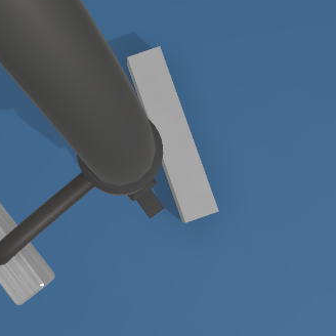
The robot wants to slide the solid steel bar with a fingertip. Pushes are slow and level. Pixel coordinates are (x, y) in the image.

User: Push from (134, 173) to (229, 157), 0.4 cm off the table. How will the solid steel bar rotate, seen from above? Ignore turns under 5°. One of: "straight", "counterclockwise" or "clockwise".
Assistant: counterclockwise
